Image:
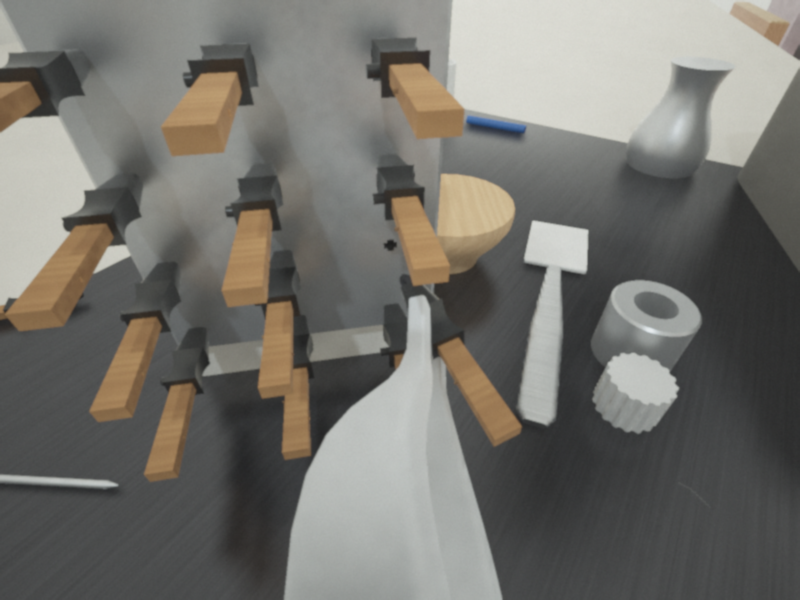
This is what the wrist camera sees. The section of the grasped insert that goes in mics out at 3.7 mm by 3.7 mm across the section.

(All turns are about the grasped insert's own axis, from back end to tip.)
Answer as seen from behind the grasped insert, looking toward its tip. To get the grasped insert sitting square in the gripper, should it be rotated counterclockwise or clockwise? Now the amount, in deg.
counterclockwise, 8.4 deg
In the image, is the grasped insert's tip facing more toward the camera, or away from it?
away
